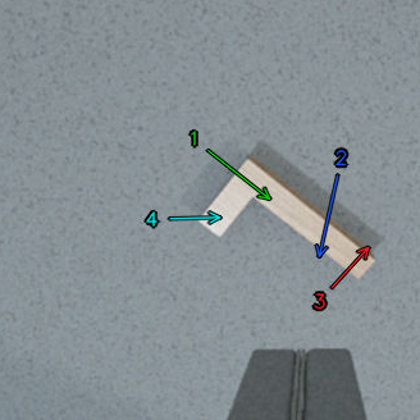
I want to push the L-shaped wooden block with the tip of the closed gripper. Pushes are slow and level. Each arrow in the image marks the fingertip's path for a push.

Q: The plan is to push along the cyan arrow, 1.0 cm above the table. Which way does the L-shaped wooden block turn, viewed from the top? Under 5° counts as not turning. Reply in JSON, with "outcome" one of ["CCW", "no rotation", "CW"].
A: {"outcome": "no rotation"}
